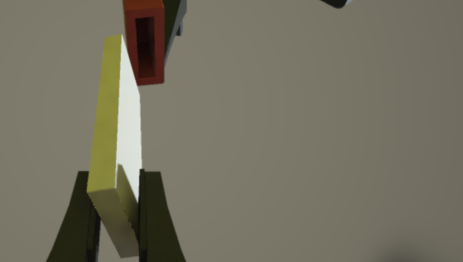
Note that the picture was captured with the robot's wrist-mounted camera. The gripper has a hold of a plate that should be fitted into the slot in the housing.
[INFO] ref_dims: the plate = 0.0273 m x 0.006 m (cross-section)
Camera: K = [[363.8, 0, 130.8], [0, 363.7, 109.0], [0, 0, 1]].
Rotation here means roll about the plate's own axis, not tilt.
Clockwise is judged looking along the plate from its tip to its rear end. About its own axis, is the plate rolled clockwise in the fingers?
yes
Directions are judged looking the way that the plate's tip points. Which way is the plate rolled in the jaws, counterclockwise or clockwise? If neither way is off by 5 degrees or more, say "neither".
counterclockwise
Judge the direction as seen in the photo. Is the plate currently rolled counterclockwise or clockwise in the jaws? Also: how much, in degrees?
counterclockwise, 14 degrees
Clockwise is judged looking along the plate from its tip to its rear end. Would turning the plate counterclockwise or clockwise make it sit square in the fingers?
counterclockwise
